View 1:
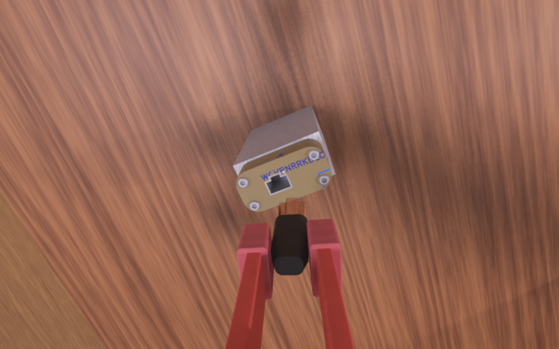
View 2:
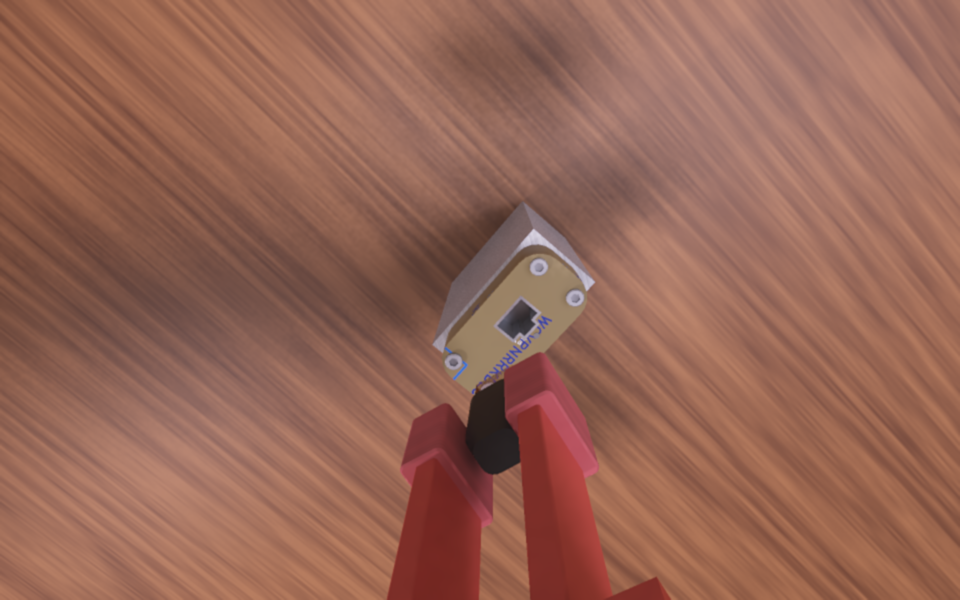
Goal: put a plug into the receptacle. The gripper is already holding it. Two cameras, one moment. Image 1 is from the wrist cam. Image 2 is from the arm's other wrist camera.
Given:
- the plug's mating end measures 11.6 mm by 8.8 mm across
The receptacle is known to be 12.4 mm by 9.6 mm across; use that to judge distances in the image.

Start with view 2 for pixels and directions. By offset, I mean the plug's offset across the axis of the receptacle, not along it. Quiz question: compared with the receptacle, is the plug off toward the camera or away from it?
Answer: Away from it
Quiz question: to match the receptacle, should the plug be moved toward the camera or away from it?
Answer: Toward it
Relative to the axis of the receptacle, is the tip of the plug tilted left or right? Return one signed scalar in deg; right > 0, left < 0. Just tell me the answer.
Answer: 0
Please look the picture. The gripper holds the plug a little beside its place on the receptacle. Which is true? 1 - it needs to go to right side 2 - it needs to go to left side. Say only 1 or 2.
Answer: 1
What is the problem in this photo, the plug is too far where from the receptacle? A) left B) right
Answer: A
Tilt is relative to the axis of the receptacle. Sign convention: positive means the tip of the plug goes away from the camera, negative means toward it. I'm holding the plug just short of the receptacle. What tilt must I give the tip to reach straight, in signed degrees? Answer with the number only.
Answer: -4
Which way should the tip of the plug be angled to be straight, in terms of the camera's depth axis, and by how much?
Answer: Toward the camera, 4°
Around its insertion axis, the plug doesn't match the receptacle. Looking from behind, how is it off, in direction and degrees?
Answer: Clockwise by 18°
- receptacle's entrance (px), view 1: [278, 184]
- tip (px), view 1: [292, 207]
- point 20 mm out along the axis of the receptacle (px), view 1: [276, 199]
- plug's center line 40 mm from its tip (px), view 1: [289, 263]
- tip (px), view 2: [500, 384]
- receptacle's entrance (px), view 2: [517, 319]
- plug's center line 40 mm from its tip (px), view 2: [499, 448]
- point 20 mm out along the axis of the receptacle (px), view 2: [519, 339]
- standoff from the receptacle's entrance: 37 mm
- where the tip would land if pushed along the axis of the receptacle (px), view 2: [499, 339]
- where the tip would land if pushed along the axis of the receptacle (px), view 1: [293, 178]
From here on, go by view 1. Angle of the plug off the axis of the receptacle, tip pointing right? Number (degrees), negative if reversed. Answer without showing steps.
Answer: 1
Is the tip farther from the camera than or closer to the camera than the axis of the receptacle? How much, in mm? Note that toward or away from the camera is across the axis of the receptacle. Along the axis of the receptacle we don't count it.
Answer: closer, 4 mm
